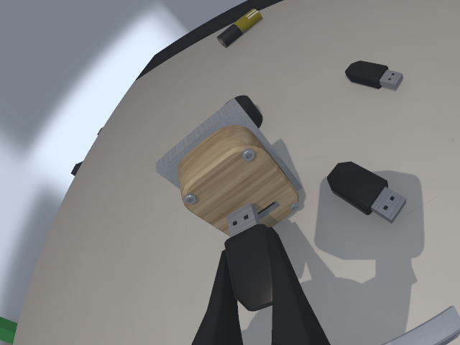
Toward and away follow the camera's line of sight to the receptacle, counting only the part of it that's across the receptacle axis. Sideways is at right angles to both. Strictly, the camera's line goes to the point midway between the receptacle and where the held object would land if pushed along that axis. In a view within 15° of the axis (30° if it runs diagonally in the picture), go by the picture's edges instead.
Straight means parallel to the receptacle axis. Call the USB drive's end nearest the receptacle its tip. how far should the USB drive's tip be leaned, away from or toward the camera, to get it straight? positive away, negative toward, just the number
+2°

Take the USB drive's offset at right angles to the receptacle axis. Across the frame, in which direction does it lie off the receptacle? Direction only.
left

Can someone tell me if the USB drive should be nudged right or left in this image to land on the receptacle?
It should be nudged right.

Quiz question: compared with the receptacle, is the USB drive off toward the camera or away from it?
Toward it

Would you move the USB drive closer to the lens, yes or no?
No

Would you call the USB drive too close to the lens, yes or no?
Yes

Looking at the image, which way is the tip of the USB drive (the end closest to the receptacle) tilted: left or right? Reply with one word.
right
